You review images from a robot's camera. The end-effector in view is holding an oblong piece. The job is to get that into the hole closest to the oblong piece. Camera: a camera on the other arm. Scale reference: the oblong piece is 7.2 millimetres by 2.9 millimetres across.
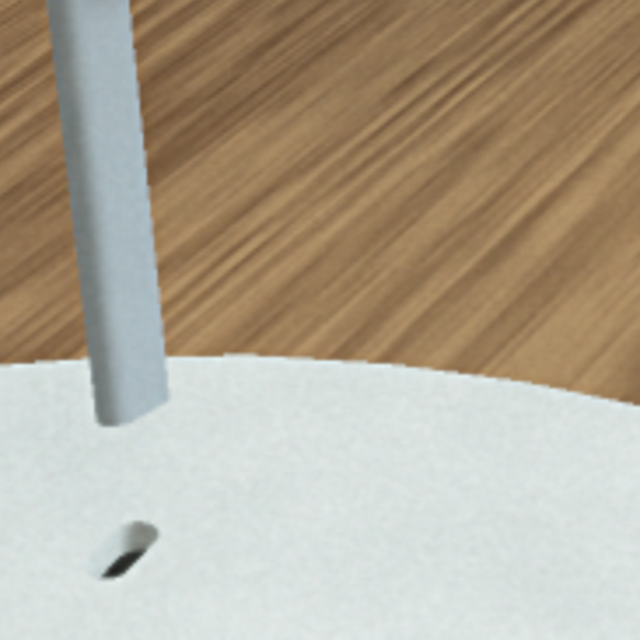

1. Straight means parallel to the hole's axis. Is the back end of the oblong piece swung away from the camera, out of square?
Yes
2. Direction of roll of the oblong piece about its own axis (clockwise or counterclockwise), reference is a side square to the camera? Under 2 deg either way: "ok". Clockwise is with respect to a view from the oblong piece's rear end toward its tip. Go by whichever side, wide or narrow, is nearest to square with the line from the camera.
clockwise
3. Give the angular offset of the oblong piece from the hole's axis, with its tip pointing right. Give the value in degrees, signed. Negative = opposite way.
3.7
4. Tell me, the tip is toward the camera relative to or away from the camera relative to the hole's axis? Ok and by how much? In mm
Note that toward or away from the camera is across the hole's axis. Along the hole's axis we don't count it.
toward, 1 mm
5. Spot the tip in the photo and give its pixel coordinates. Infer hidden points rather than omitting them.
(133, 410)
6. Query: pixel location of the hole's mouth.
(121, 549)
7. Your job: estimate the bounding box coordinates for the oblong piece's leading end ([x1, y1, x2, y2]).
[97, 394, 169, 426]
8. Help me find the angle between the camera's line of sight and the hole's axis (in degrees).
54.5 deg
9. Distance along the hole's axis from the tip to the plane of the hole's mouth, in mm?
13 mm
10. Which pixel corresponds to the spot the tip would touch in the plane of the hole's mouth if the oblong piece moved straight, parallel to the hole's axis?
(139, 555)
